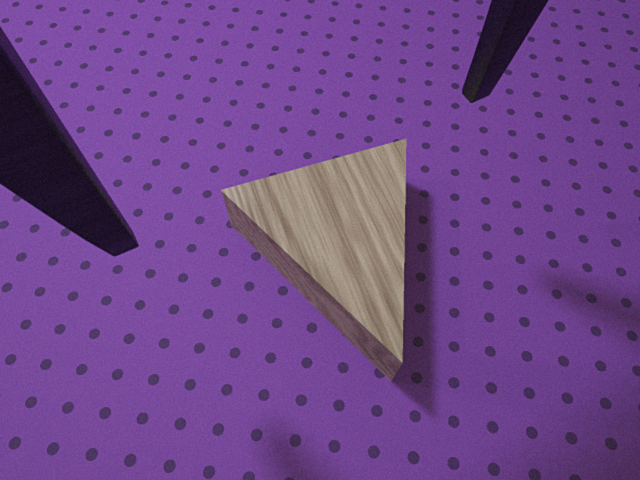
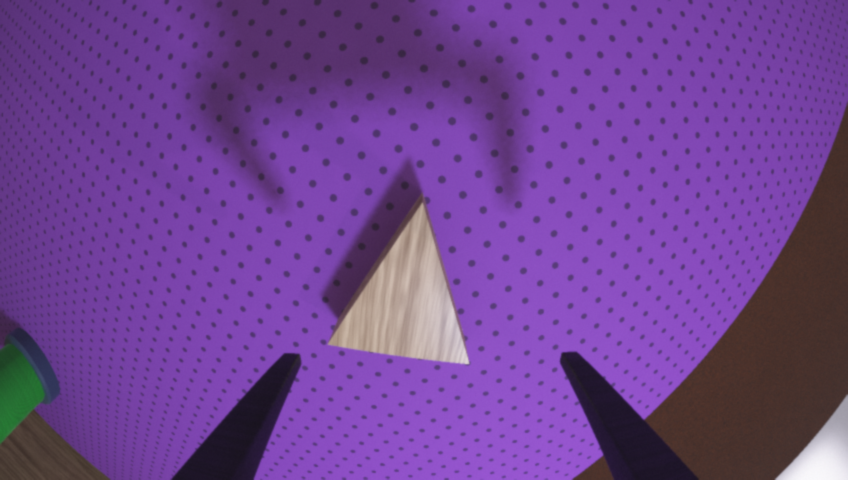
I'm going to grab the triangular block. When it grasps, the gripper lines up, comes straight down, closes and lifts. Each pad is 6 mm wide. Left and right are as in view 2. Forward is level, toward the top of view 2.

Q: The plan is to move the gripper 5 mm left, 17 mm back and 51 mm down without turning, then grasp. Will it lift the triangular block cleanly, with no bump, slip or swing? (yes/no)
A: yes
